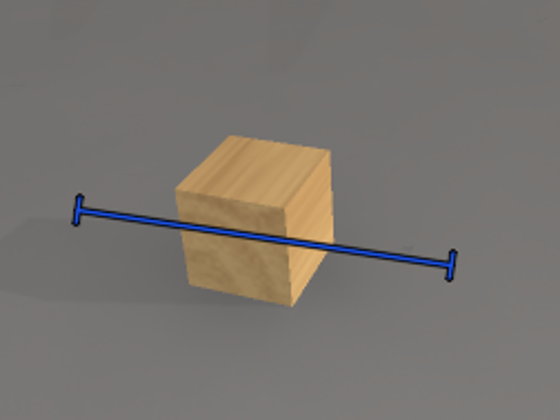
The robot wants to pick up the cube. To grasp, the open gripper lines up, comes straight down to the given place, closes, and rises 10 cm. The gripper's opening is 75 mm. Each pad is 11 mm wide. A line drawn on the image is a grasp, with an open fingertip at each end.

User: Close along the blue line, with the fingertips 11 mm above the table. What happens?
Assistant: It's held firmly, and lifts cleanly.
